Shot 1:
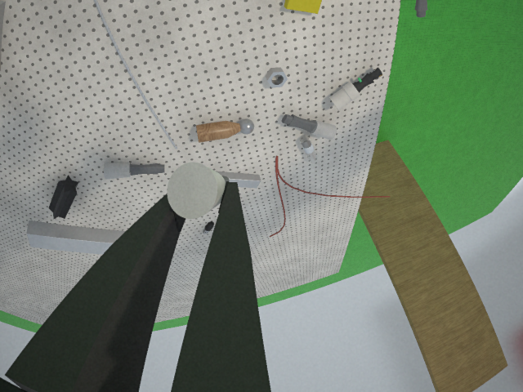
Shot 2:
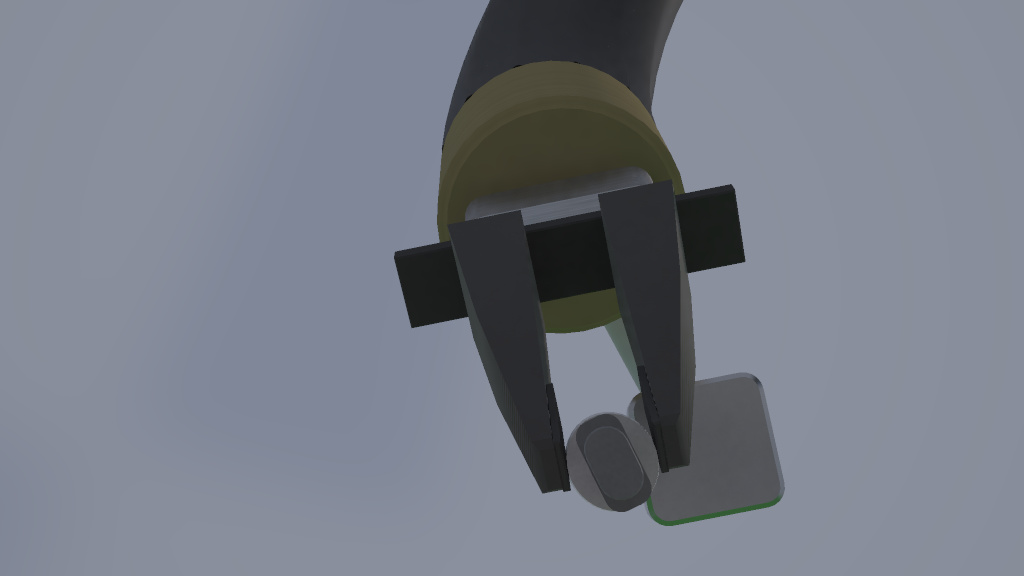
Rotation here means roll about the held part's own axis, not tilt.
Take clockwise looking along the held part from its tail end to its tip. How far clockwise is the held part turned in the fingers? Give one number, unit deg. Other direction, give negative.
15.3
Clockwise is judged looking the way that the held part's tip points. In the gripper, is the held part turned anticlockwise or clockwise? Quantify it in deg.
clockwise, 15.3°
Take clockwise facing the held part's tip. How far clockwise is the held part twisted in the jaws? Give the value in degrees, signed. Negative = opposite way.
-15.3
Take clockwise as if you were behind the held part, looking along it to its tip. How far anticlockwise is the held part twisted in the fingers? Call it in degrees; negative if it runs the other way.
-15.3
